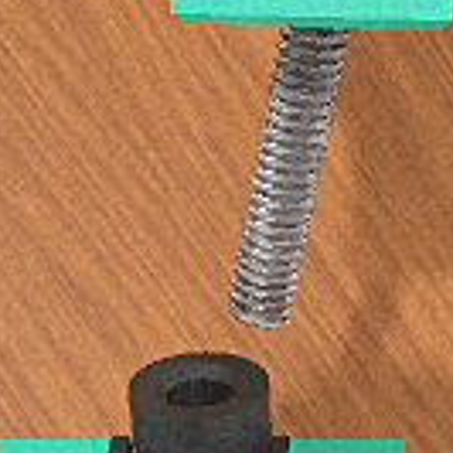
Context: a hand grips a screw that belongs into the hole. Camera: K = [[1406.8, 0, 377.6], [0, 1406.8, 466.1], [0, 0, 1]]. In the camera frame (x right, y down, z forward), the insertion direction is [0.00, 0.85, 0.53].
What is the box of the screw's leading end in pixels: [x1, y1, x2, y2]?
[225, 298, 288, 329]

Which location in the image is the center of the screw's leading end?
(257, 313)

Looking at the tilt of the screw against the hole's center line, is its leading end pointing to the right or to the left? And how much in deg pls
Left, 13 deg

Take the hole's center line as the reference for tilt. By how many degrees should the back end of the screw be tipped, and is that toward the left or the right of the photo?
13°, toward the left.

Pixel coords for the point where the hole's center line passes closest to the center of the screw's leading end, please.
(193, 315)

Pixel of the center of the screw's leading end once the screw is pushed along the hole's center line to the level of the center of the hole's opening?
(260, 382)

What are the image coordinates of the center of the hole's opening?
(199, 384)

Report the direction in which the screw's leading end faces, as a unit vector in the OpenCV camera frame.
[-0.23, 0.83, 0.51]

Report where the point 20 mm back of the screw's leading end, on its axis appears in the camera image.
(301, 101)

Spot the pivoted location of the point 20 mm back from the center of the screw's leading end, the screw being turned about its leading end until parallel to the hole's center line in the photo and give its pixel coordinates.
(246, 95)
